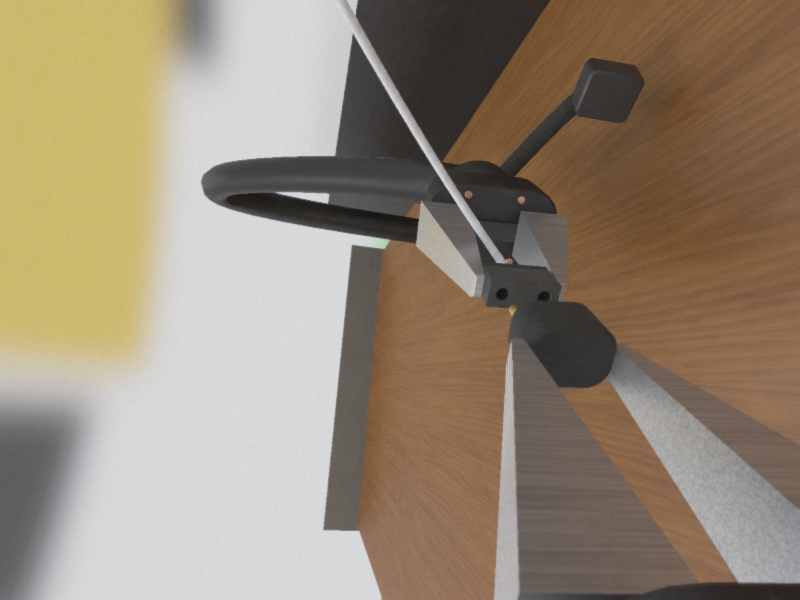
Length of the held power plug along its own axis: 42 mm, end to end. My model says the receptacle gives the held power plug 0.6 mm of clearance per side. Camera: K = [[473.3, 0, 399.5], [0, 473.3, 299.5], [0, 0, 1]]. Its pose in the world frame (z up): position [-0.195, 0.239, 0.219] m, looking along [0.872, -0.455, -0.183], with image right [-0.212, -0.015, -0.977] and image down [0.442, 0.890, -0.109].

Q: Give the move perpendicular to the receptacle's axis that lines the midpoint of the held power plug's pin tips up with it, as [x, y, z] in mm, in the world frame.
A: [-0.8, -0.9, 2.8]
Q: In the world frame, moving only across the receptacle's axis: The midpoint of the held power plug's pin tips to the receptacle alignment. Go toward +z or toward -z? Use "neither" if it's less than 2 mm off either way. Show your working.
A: Move to the right ≈ -2.6 mm, along [-0.20, -0.03, -0.98]
Move toward the bottom of the picture ≈ -1.7 mm, along [0.76, 0.62, -0.18]
z: -2.6 × -0.98 + -1.7 × -0.18 = 2.9 mm
Final answer: +z
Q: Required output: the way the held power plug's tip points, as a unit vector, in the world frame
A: [0.62, -0.78, -0.08]
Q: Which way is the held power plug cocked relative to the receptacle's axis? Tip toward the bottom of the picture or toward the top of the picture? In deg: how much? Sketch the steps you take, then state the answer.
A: Tip at [535, 309]
30 mm back along its center line: [559, 344]
If it were straight, that would be at [558, 344]
The difference has a component of 0.1 px toward the bottom of the picture
At about 2.37 px/mm, that's 0.1 / 2.37 = 0.0 mm
Its rear end leans asin(0.0 / 30) = 0° that way
Final answer: 0 deg
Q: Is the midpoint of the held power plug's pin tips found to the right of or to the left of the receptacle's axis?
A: right
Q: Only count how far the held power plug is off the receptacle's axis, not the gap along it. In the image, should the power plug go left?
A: Yes
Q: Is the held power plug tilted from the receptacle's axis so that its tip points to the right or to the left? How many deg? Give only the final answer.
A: left, 1 deg
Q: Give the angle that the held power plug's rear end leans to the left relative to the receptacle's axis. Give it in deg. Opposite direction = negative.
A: -1
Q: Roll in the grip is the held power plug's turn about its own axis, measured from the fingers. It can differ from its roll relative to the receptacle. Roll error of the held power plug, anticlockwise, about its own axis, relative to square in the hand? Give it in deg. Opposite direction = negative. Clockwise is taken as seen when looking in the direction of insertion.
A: 1
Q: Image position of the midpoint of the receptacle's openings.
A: [523, 296]
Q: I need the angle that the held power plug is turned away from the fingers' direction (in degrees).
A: 0 deg
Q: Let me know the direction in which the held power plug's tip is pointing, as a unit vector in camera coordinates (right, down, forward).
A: [-0.04, -0.42, 0.91]
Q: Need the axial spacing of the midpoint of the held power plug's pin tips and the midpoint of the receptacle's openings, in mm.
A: 10.2 mm
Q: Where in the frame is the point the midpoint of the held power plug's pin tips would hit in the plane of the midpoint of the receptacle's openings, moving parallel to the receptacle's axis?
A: [528, 299]
